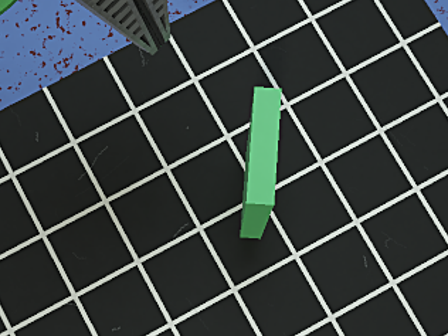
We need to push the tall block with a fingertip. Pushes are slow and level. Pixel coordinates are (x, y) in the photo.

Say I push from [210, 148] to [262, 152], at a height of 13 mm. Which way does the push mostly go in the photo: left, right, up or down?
right

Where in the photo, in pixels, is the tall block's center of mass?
[257, 173]

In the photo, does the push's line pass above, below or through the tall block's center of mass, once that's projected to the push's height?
Above it

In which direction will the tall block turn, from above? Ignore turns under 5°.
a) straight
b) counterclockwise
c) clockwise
c
